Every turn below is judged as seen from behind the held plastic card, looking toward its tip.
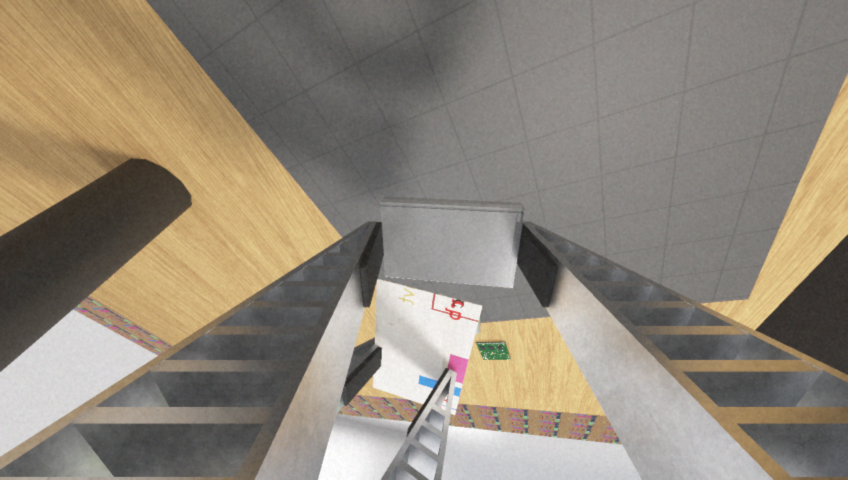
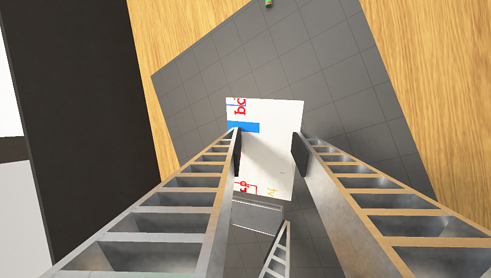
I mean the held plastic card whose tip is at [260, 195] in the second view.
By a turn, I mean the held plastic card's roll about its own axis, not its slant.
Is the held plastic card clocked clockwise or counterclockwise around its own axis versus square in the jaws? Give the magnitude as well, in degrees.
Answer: clockwise, 14.3 deg
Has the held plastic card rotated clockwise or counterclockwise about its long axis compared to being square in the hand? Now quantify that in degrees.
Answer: clockwise, 14.3 deg
